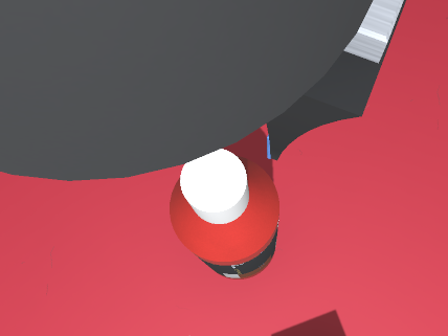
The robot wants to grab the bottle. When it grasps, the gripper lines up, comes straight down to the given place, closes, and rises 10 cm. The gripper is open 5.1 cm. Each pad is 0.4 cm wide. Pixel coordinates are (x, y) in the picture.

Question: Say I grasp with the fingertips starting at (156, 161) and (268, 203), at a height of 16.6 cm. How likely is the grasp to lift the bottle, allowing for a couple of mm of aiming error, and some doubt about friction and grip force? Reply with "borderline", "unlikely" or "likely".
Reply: borderline
